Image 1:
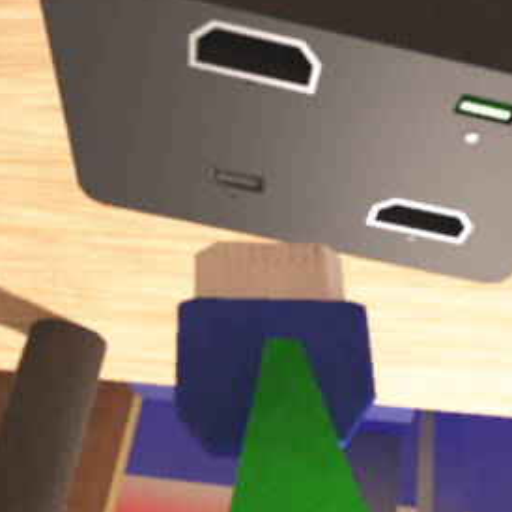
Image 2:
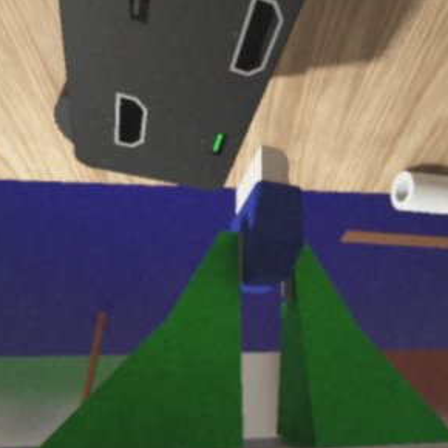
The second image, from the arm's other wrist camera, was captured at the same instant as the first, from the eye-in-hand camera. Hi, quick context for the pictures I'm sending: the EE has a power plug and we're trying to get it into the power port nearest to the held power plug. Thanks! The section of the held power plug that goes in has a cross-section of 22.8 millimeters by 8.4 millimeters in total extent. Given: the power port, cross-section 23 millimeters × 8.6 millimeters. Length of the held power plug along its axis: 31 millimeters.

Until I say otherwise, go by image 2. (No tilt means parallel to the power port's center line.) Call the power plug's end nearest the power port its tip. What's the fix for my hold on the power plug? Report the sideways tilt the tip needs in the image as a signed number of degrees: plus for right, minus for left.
-3°

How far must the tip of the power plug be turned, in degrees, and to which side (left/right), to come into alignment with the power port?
3 degrees, left

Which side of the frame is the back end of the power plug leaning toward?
Left

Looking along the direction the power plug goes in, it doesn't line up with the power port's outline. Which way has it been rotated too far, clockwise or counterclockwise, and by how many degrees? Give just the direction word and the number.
counterclockwise 3

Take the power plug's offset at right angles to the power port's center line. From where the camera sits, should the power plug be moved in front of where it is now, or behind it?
in front

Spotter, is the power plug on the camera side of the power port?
No

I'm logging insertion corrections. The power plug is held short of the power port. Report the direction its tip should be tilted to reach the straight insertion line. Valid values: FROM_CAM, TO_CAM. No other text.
FROM_CAM
